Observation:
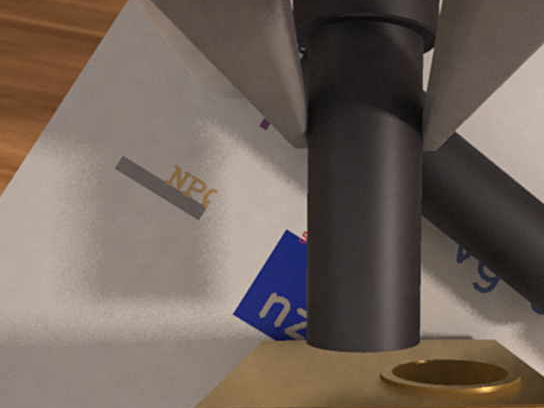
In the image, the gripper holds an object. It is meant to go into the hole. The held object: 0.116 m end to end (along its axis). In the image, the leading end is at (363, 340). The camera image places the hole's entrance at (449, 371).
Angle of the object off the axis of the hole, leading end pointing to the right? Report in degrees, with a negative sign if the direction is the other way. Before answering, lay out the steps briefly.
Leading end at (363, 340)
50 mm back along its center line: (365, 130)
If it were straight, that would be at (364, 130)
The difference has a component of 1.6 px to the right
At about 4.21 px/mm, that's 1.6 / 4.21 = 0.4 mm
Its back end leans asin(0.4 / 50) = 0° that way
So: 0

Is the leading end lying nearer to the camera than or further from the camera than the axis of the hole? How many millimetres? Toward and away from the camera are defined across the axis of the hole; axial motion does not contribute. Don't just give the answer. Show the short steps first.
Leading end at (363, 340), hole at (449, 371)
Gap along the axis ≈ 7.9 mm
Pushed straight in, it lands at (363, 373)
Its miss has a component of 3.2 px nearer to the camera
Scale that way ≈ 0.93 px/mm
Offset = 3.2 / 0.93 = 3.4 mm
So: nearer, 3.4 mm
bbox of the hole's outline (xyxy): [391, 359, 508, 385]
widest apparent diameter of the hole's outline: 116 px
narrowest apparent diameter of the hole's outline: 26 px
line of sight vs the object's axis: 79°
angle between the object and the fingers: 73°
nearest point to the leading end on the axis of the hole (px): (449, 338)
